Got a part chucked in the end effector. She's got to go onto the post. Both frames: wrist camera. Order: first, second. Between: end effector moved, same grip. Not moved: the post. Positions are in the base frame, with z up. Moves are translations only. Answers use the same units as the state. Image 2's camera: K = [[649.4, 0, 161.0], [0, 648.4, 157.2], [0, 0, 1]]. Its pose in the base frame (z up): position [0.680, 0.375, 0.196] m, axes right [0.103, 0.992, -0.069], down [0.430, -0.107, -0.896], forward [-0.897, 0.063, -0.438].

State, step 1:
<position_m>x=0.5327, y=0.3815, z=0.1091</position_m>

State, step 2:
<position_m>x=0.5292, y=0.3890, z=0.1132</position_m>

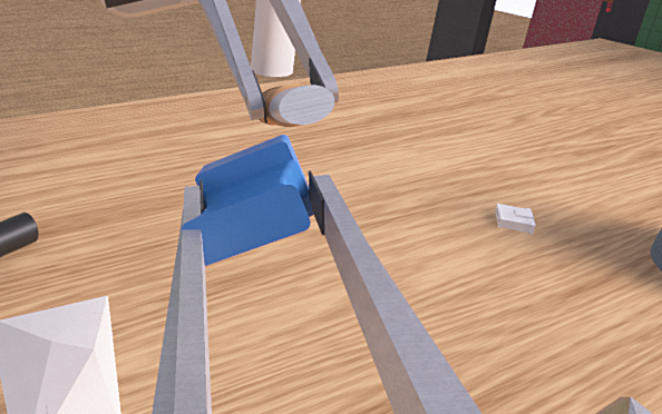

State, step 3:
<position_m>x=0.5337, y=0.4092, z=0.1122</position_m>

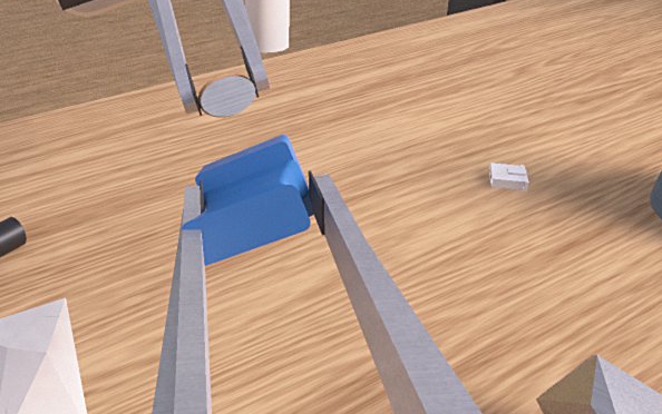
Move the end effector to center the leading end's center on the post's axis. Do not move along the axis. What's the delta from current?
x=-0.0095, y=-0.0056, z=0.0233
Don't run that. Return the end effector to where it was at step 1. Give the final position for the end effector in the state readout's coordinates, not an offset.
x=0.5327, y=0.3815, z=0.1091
